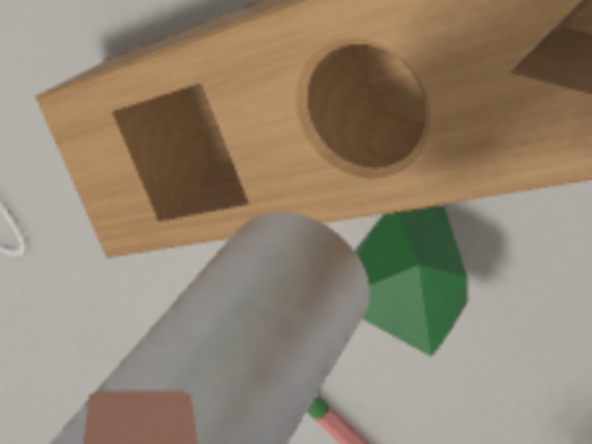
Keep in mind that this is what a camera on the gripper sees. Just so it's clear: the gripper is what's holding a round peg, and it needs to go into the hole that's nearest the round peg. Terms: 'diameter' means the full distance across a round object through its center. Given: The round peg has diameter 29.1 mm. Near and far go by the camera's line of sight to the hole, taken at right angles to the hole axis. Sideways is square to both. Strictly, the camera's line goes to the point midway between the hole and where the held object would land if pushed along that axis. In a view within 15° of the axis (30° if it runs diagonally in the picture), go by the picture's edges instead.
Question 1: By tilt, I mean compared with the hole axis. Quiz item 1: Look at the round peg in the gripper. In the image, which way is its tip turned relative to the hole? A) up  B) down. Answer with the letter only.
A
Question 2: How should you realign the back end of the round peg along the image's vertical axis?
Tilt it up
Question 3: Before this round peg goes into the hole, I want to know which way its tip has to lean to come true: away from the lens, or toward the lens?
Toward the lens
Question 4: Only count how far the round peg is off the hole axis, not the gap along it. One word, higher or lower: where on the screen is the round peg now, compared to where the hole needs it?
lower
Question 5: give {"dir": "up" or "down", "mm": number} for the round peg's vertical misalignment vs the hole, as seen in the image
{"dir": "down", "mm": 18.7}
